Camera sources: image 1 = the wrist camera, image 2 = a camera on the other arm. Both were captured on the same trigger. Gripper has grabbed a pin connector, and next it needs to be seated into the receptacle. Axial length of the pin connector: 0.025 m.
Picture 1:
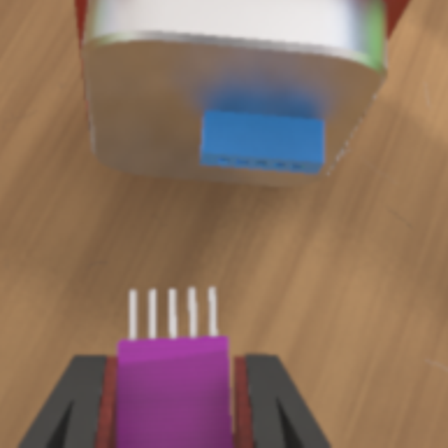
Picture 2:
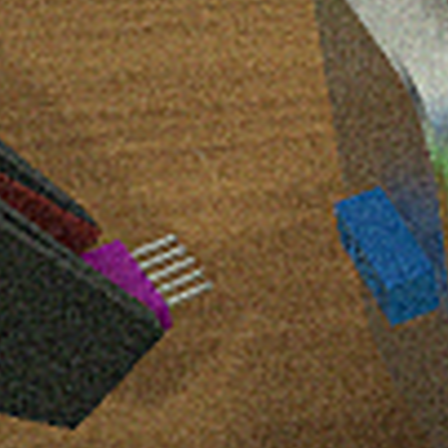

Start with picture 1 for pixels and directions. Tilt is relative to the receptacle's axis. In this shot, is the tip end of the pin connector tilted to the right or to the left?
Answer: It's tilted to the left.
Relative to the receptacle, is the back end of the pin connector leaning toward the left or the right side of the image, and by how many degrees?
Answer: Toward the right side, 6 degrees
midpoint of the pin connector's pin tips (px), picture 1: [172, 289]
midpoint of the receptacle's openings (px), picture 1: [260, 163]
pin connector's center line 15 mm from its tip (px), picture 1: [174, 427]
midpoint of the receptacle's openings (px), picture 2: [362, 263]
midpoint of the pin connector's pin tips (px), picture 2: [193, 261]
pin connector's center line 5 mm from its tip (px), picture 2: [151, 279]
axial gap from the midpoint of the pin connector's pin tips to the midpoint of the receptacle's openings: 16 mm
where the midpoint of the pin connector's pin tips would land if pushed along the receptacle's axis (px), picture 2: [329, 211]
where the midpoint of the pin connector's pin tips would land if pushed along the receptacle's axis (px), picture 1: [182, 157]
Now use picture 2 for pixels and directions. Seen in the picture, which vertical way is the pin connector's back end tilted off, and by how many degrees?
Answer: Down, 4°
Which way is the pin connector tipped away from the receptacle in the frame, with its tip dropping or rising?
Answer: rising
